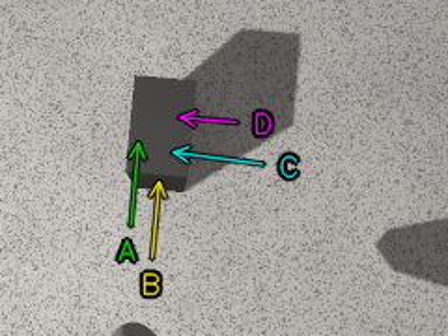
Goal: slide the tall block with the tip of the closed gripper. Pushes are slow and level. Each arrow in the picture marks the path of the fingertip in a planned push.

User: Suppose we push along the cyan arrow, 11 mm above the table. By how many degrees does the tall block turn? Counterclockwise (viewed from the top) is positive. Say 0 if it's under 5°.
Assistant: 0

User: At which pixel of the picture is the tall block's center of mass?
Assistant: (162, 141)
